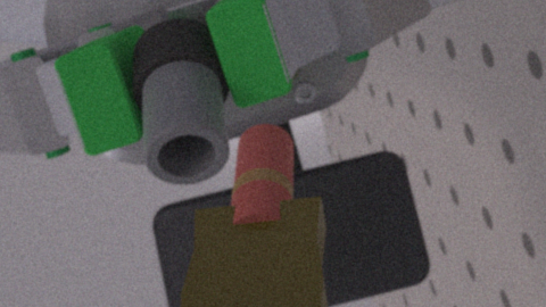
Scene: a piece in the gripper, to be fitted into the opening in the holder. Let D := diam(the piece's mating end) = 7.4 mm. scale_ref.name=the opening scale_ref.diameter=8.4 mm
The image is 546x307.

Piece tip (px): (265, 144)
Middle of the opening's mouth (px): (187, 156)
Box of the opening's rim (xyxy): [158, 135, 216, 177]
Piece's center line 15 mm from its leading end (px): (260, 226)
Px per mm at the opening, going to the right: 7.0
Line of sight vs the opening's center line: 44.7°
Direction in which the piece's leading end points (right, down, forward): [-0.02, -0.49, 0.87]
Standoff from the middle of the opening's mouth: 0.009 m
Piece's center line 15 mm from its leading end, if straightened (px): (283, 233)
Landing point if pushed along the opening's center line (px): (257, 102)
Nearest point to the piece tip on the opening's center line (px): (191, 201)
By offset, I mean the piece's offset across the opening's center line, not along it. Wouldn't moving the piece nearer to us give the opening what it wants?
No
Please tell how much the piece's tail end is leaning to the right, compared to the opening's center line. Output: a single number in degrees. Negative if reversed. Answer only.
-9.7
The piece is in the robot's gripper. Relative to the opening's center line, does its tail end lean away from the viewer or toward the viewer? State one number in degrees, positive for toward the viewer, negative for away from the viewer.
5.9
